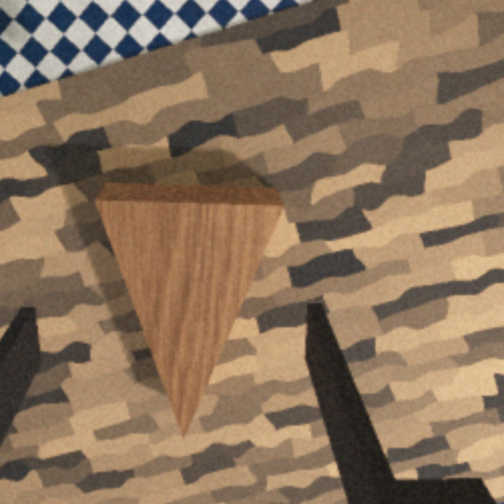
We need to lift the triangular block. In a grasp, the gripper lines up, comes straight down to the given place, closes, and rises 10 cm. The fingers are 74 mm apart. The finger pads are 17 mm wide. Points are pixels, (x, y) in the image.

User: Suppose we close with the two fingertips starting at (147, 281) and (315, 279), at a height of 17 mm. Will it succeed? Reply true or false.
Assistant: false
